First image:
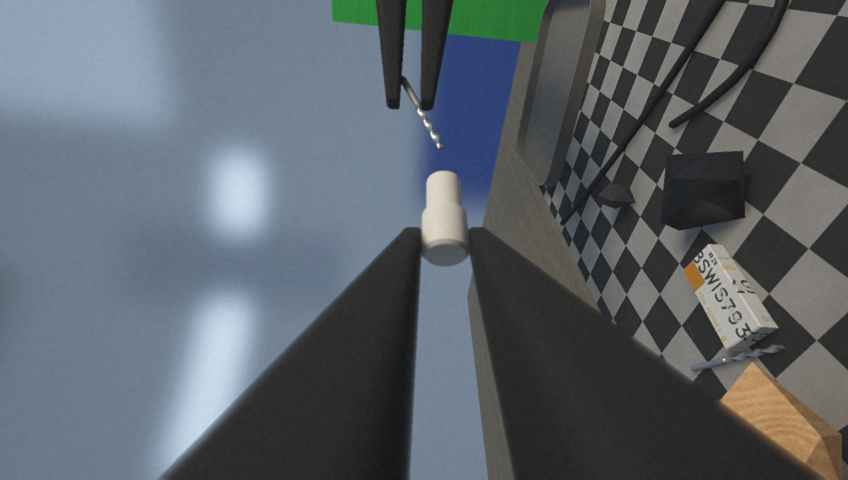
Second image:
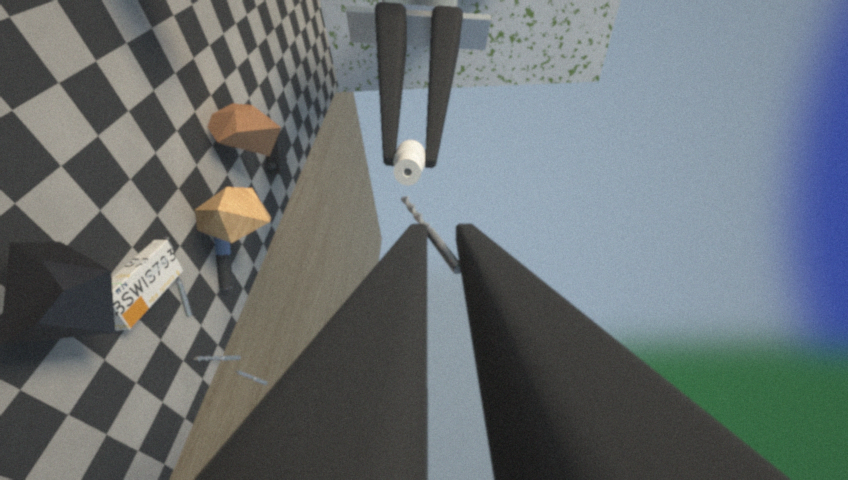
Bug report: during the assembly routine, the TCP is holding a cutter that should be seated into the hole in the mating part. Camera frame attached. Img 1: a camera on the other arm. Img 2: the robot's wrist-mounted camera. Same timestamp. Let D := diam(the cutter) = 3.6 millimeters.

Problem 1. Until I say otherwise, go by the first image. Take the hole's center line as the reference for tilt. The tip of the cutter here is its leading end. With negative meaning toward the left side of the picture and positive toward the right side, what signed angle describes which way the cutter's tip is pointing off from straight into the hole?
+19.6°
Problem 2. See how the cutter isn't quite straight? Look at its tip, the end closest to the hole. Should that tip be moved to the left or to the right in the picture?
Left
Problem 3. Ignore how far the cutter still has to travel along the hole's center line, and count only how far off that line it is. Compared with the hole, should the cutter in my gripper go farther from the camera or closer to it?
It should go closer to the camera.
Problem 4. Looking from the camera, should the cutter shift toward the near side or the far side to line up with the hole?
Near side
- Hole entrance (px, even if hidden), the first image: (443, 183)
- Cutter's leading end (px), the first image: (441, 148)
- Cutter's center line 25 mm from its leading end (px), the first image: (423, 115)
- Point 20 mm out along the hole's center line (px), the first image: (442, 149)
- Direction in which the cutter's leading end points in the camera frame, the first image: [0.33, 0.75, -0.56]
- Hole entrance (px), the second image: (407, 172)
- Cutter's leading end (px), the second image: (404, 198)
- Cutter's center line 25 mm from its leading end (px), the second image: (423, 222)
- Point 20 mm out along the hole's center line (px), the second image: (404, 186)
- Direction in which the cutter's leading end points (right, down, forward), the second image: [-0.34, -0.46, 0.82]
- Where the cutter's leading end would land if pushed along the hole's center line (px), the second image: (407, 179)
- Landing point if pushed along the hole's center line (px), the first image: (442, 189)
